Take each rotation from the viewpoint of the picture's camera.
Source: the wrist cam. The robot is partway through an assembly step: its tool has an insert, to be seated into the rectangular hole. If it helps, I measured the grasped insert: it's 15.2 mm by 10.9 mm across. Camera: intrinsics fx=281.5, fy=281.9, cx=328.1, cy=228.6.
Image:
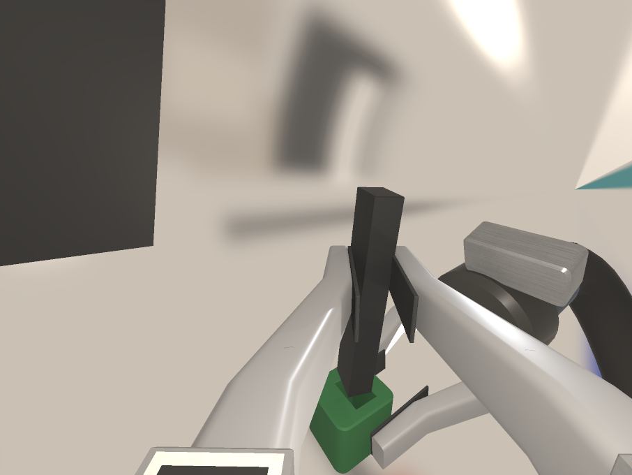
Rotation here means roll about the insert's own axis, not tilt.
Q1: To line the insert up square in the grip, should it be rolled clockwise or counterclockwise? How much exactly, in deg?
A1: 17° clockwise
